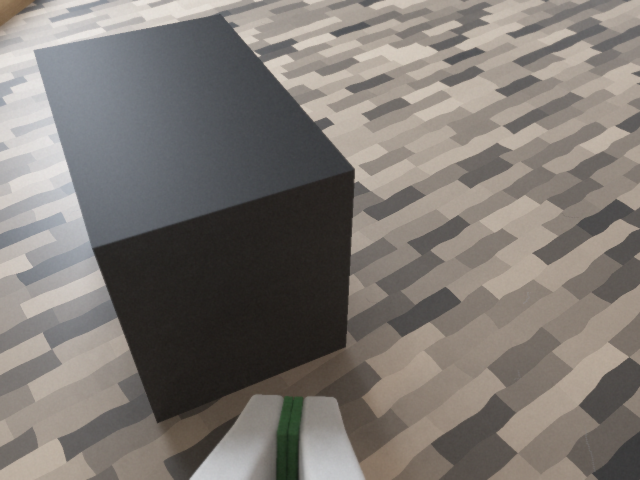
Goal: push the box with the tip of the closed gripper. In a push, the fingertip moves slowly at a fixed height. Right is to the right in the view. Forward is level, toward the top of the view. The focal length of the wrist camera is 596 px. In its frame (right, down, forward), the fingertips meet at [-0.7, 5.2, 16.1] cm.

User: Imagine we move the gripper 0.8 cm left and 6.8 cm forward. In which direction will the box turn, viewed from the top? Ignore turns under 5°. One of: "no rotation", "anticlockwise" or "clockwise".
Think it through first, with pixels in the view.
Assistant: The push goes from [293, 431] to [277, 253].
In the view, it goes mostly up.
The center of mass is at [191, 200]. Projected to the push's height, it's at [197, 231].
The push's line passes right of the center of mass.
Pushing up, right of the center of mass, turns it counterclockwise.
Answer: anticlockwise

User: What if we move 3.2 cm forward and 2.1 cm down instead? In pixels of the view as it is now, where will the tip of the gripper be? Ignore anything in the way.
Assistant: [298, 373]

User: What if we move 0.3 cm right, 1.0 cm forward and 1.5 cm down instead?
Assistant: [305, 424]
